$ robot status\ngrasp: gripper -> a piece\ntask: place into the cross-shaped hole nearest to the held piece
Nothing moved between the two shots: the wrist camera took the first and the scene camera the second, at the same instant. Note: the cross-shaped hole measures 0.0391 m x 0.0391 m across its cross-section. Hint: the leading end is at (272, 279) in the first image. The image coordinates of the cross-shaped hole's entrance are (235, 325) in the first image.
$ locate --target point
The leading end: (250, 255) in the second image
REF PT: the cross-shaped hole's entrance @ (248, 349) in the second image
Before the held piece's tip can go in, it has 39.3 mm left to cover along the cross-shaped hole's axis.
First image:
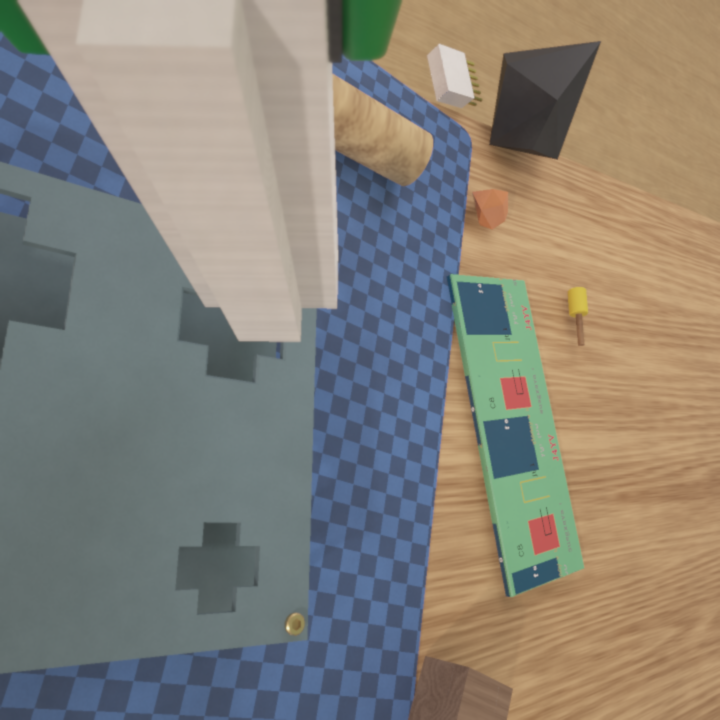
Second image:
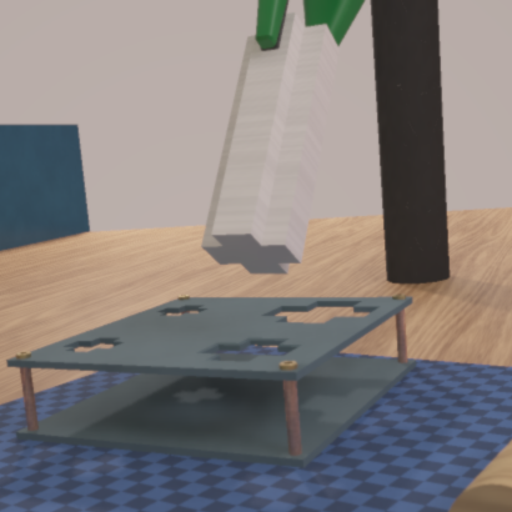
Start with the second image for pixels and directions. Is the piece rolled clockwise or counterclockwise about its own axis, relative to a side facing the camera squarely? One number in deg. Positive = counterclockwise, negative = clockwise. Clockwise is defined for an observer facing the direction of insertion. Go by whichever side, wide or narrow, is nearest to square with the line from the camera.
-29

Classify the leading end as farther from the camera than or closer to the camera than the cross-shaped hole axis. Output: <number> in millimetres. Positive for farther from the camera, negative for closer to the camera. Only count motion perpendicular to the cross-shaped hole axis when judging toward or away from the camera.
3.8

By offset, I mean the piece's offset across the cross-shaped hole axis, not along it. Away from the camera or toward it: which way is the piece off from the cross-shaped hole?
away

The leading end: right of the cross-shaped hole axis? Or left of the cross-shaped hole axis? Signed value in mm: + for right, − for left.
4.3

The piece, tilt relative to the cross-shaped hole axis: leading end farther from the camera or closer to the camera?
closer

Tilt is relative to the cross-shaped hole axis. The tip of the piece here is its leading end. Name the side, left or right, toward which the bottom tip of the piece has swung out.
left
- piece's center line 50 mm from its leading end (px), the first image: (245, 185)
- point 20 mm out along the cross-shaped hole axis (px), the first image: (260, 308)
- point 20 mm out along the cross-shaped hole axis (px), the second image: (244, 302)
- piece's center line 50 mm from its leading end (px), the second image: (271, 152)
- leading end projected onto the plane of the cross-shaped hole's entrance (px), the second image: (258, 346)
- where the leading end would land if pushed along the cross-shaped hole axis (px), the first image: (222, 316)

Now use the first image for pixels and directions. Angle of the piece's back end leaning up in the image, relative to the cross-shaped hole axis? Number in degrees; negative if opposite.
1
